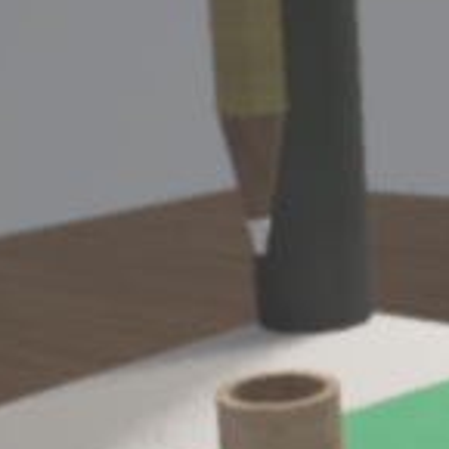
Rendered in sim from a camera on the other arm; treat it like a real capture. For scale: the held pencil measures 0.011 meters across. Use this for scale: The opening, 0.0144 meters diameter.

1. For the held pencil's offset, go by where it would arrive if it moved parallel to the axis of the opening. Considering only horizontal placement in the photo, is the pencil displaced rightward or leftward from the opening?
It's displaced leftward.
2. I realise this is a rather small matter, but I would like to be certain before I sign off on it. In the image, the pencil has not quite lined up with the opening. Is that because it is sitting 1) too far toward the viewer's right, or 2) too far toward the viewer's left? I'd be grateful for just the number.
2
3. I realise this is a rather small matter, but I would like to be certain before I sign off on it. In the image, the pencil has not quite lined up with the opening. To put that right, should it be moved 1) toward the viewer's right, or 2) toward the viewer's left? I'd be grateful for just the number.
1
